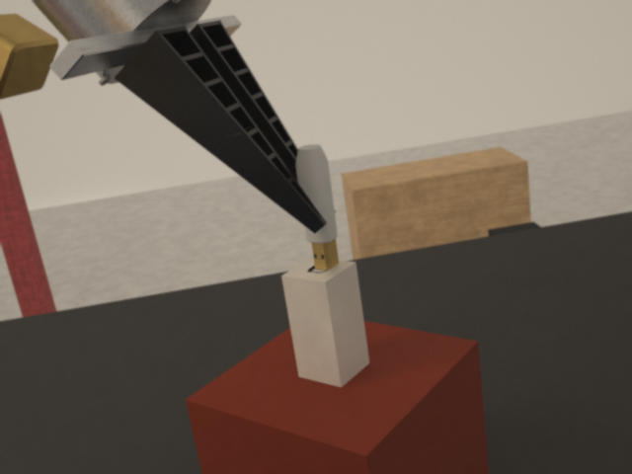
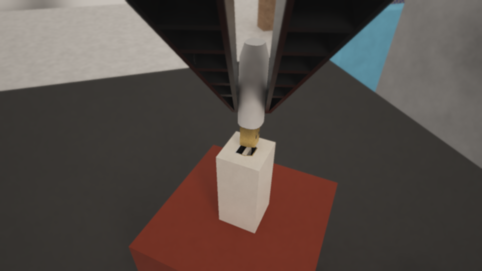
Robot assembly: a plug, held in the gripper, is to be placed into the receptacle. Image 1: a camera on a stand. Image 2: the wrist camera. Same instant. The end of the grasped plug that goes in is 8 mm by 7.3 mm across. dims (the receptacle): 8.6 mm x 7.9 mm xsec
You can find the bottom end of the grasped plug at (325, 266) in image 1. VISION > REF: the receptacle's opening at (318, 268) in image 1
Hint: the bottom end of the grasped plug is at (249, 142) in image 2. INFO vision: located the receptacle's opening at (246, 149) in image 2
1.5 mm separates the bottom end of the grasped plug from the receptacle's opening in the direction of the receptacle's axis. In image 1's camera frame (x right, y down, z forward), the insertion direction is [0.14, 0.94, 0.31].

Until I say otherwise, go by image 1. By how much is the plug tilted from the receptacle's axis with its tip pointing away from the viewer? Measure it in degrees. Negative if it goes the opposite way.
0.9
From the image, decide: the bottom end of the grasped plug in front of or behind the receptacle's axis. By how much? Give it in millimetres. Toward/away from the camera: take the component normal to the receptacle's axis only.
2 mm in front
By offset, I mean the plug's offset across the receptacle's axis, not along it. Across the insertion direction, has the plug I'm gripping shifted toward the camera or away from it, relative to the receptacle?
It has shifted toward the camera.
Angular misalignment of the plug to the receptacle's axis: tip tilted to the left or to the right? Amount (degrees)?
0.7 degrees left
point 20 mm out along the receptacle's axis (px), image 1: (311, 222)
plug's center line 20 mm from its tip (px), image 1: (319, 219)
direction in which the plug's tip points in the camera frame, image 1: [0.13, 0.94, 0.33]
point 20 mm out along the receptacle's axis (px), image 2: (247, 114)
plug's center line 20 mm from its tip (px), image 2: (251, 107)
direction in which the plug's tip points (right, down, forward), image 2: [-0.02, 0.80, 0.60]
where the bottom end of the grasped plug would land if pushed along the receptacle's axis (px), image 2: (249, 144)
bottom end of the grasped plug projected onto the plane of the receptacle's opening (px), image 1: (326, 269)
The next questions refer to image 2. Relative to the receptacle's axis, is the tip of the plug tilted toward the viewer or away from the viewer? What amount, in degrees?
0.9 degrees toward
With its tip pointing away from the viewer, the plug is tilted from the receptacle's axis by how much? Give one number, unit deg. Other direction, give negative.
-0.9
